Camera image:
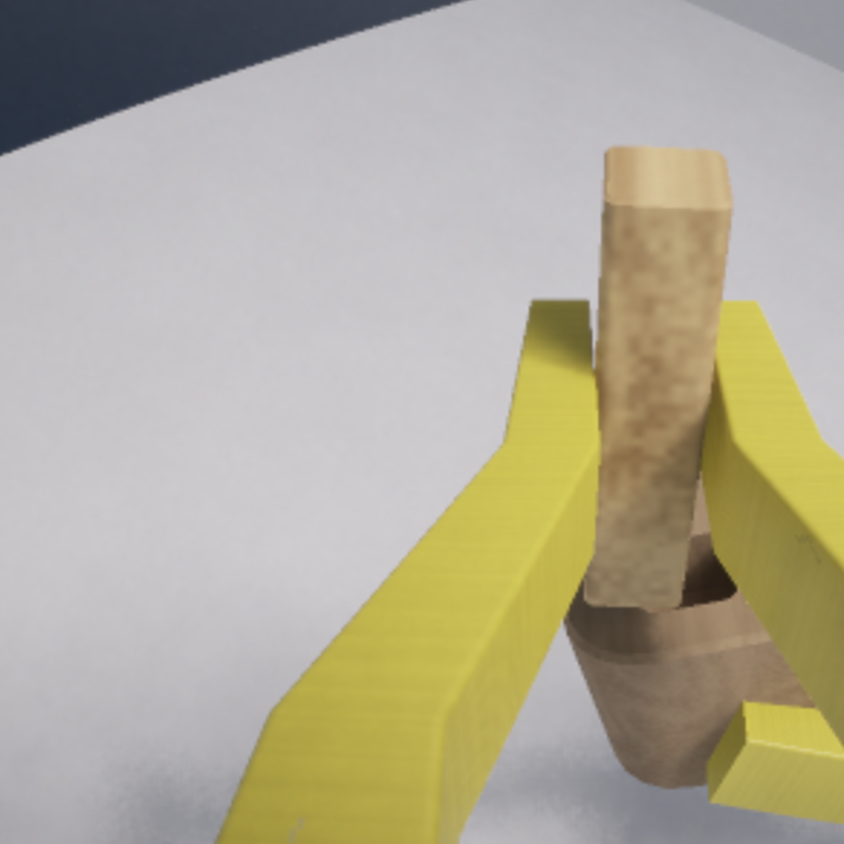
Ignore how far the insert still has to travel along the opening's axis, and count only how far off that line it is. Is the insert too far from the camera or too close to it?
Too close to the camera, by 2.4 mm.

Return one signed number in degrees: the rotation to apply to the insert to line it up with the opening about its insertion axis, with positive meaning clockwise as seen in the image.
-4

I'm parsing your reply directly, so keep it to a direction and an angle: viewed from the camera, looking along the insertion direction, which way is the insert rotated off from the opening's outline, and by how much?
clockwise 4°

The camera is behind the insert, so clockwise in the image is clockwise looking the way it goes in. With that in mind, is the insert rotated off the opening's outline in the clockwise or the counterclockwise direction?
It's rotated off in the clockwise direction.

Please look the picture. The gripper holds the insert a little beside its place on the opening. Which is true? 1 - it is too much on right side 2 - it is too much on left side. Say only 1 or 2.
2

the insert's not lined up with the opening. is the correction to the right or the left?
to the right

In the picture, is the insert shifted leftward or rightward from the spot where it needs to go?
It's shifted leftward.

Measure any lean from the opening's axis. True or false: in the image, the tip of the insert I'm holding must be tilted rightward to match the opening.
True

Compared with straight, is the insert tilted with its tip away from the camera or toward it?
It's tilted with its tip away from the camera.

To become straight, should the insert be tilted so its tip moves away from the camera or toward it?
It should be tilted so its tip moves toward the camera.

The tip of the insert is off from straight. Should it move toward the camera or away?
toward

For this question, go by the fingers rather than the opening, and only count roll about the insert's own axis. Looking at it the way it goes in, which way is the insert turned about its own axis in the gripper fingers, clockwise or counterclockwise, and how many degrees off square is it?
4° clockwise

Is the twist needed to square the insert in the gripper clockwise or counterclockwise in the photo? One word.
counterclockwise
